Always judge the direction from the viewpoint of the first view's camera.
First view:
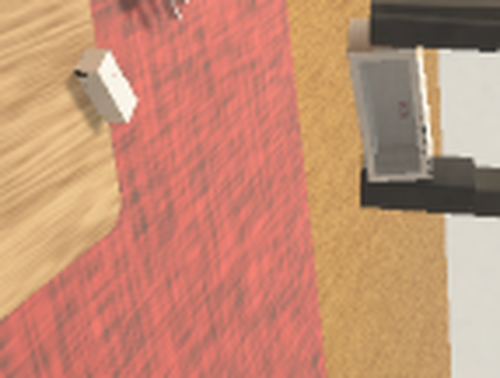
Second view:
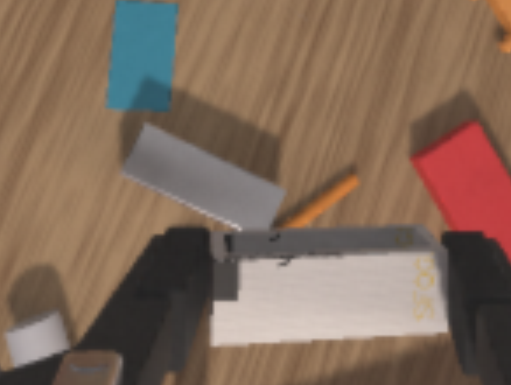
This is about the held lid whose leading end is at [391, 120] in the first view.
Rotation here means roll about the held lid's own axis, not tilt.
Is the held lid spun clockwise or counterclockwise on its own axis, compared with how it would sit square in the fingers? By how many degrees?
Counterclockwise, 10°
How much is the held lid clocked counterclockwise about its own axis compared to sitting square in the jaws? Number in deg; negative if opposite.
10
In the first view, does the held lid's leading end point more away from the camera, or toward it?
Toward
